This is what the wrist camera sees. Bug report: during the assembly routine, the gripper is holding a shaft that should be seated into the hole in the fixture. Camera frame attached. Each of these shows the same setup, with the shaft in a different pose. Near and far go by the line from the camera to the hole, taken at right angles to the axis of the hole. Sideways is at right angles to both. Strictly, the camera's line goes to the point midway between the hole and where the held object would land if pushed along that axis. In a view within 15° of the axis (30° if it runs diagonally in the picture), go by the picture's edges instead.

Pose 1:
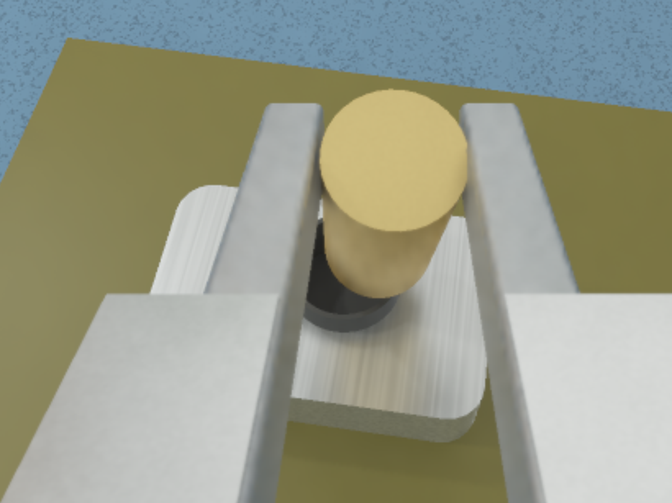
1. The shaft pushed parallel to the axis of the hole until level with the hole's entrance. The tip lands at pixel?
(377, 264)
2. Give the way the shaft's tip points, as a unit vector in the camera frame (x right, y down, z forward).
[-0.06, 0.35, 0.94]

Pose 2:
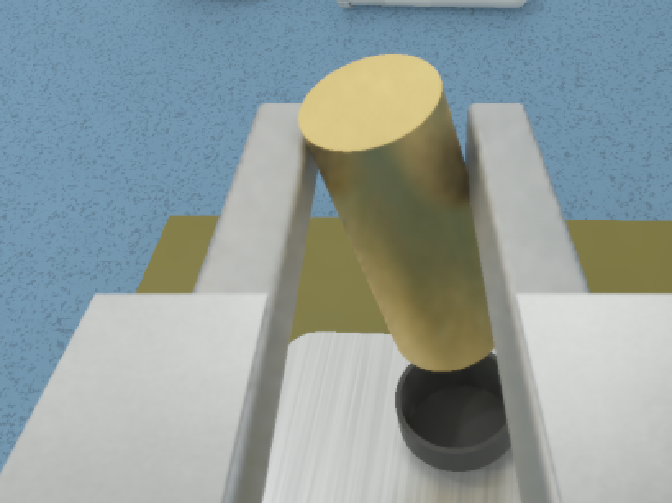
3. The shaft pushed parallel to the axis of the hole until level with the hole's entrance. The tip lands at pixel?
(457, 385)
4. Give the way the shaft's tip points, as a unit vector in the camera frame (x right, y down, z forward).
[0.26, 0.73, 0.63]

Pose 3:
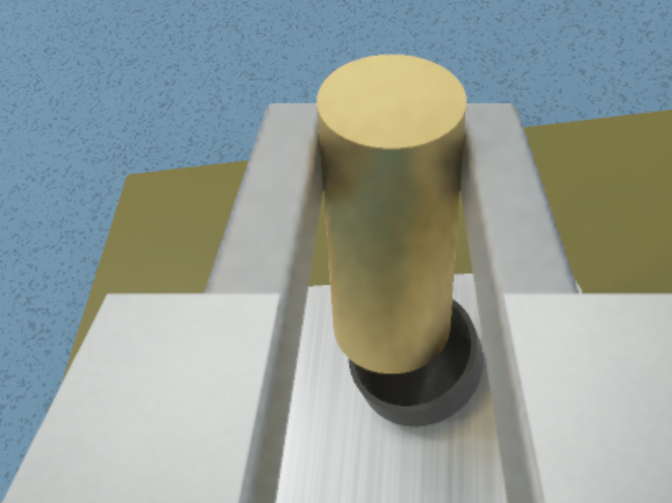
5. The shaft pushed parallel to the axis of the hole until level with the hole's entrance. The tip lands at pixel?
(397, 334)
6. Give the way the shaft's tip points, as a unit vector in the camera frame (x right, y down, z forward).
[0.00, 0.75, 0.66]

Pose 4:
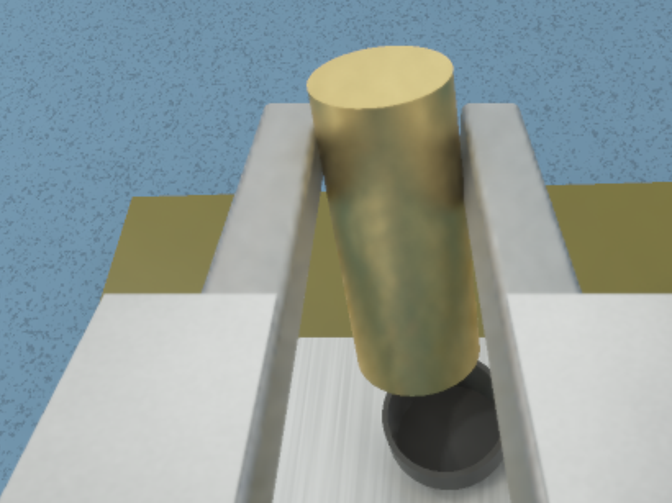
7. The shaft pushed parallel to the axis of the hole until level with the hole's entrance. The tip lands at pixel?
(430, 398)
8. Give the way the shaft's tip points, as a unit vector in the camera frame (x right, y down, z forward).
[0.12, 0.87, 0.47]

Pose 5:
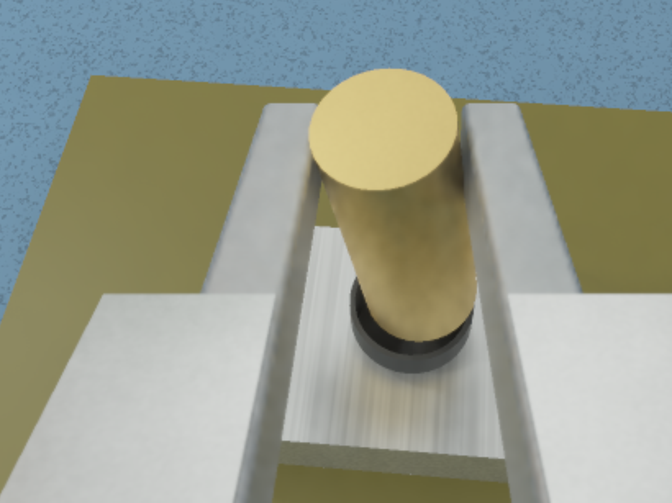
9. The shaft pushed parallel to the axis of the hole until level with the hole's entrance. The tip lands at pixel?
(420, 298)
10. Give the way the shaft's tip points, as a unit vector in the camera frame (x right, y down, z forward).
[0.13, 0.58, 0.81]

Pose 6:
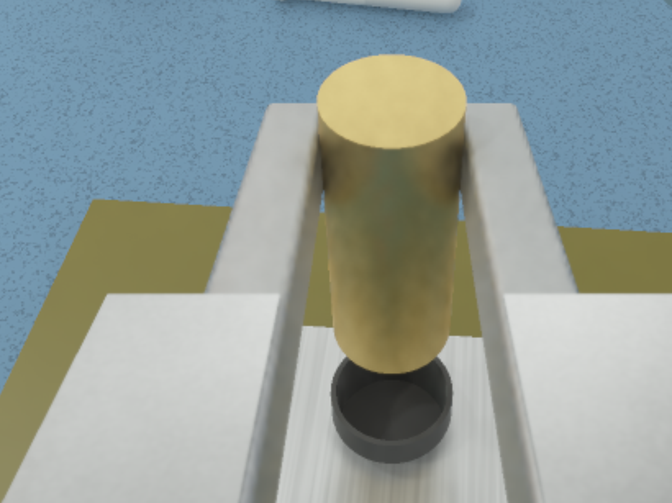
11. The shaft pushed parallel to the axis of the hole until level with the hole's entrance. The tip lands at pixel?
(391, 389)
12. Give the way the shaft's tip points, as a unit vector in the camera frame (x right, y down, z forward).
[0.00, 0.75, 0.66]

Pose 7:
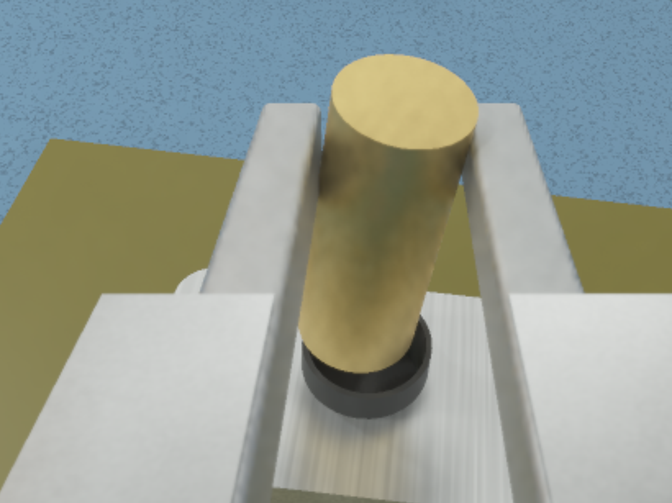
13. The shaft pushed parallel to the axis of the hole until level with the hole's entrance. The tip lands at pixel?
(354, 340)
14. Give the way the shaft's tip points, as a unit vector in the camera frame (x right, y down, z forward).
[-0.16, 0.75, 0.65]

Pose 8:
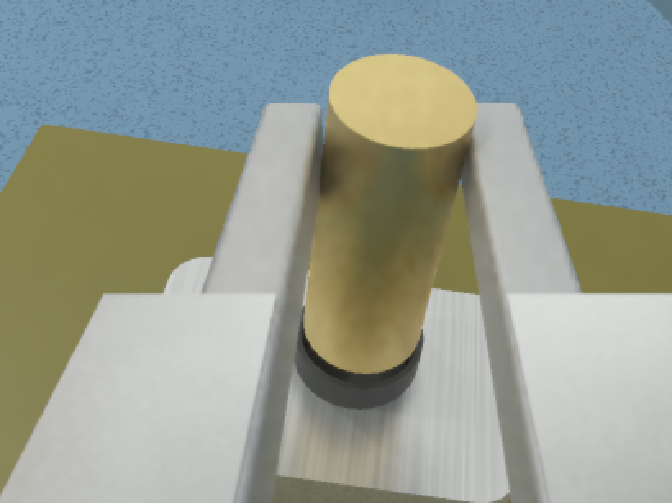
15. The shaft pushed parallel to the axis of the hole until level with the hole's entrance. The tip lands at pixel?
(359, 343)
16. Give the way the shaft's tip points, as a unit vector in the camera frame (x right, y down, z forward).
[-0.13, 0.75, 0.65]
